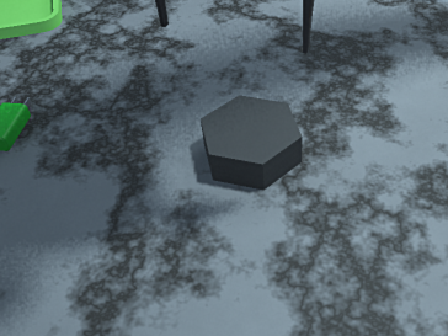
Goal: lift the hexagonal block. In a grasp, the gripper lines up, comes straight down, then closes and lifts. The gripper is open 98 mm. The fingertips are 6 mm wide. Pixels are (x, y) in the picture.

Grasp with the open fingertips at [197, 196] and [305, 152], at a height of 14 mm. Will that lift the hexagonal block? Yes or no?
No
